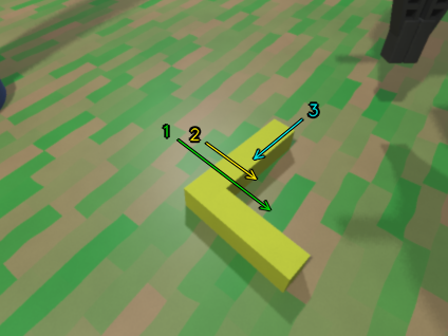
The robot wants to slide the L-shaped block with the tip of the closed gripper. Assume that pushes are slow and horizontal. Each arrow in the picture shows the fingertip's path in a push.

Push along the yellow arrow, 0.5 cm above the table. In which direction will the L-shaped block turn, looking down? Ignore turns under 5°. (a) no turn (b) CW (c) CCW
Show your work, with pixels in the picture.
The push goes from [206, 143] to [255, 178].
In the picture, it goes mostly right.
The center of mass is at [246, 191].
The push's line passes above the center of mass.
Pushing right, above the center of mass, turns it clockwise.
Answer: b
